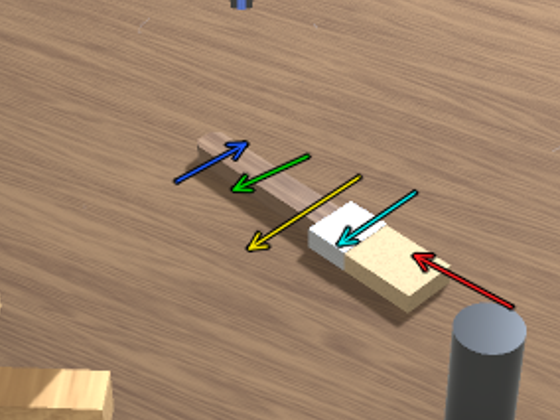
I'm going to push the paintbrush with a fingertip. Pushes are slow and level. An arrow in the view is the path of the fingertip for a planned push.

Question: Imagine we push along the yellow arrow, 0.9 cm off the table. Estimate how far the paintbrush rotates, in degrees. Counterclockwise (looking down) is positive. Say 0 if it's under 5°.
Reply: 42
